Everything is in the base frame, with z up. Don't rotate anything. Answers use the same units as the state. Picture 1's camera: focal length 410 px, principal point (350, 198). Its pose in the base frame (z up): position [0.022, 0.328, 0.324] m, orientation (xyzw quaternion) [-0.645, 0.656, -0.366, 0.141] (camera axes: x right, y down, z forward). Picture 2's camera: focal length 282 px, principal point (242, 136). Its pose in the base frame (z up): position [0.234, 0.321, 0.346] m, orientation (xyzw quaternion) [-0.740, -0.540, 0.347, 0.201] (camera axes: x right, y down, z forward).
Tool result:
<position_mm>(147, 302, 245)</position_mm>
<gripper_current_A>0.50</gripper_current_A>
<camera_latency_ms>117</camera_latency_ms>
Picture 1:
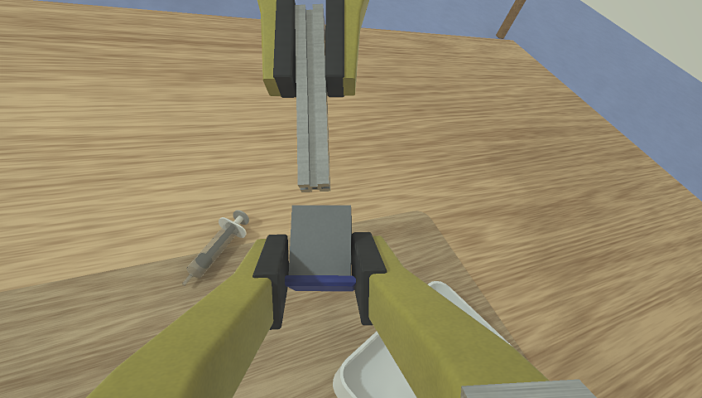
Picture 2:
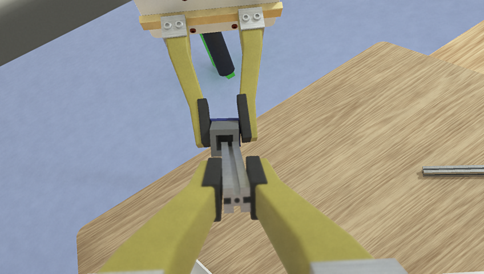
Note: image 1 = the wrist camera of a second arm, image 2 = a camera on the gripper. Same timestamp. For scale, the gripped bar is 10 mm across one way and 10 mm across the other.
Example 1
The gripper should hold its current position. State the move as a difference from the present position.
(0, 0, 0)
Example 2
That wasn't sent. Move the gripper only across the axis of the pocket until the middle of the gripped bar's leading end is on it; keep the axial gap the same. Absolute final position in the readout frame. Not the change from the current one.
(146, 299, 247)
